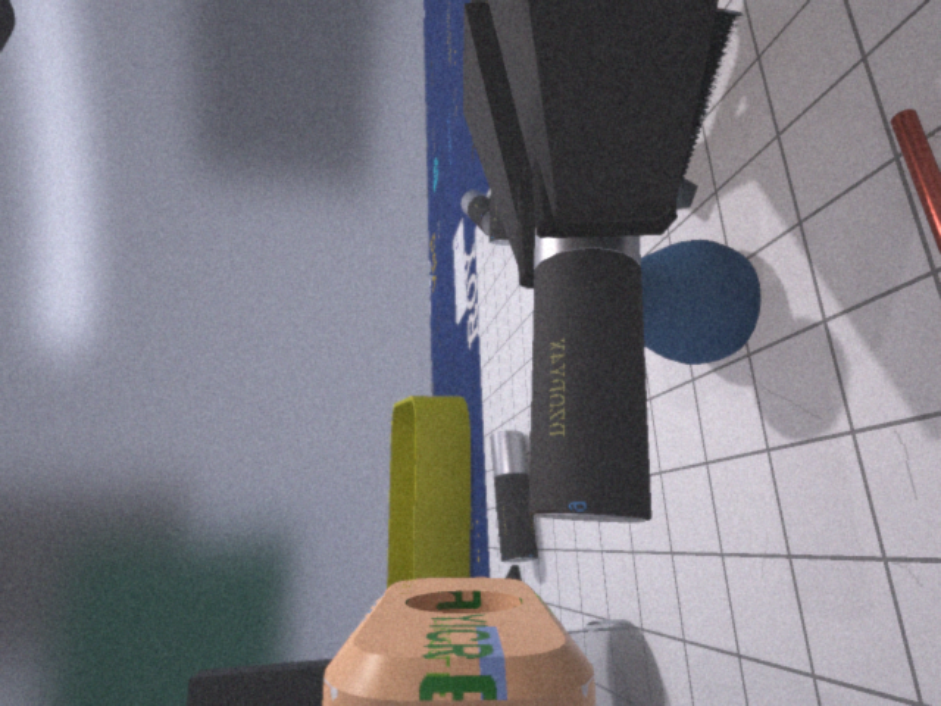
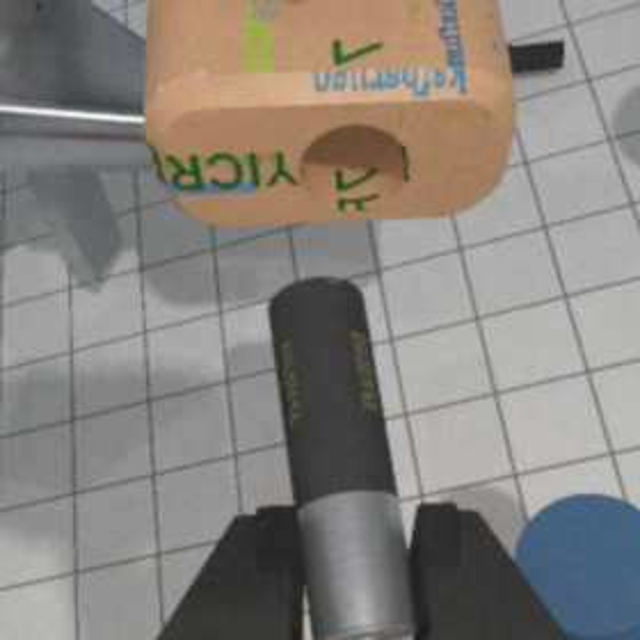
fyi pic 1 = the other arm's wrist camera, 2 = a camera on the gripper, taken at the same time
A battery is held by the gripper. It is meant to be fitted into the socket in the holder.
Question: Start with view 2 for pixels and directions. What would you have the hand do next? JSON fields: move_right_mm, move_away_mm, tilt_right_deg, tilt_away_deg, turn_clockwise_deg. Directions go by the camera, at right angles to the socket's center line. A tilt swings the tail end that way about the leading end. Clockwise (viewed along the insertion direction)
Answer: {"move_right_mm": 6.7, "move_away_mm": -14.6, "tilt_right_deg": -5, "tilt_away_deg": -4, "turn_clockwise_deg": 0}
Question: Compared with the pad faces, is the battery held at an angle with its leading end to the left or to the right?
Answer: left
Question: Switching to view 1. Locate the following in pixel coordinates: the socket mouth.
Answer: (464, 600)
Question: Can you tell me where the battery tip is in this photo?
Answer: (588, 518)
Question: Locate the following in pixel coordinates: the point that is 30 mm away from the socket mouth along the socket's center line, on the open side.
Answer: (463, 365)
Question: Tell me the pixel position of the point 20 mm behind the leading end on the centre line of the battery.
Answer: (587, 358)
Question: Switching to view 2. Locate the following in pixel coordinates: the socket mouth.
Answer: (354, 170)
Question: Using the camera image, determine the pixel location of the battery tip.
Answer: (315, 304)
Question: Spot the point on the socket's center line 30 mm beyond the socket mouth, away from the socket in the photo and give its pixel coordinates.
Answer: (370, 363)
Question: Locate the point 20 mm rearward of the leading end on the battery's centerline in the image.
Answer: (335, 428)
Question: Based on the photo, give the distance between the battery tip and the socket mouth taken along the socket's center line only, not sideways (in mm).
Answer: 10.0
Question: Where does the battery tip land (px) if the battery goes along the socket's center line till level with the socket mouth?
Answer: (312, 249)
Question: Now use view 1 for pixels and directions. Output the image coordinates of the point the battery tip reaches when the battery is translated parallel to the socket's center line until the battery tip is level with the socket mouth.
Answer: (593, 610)
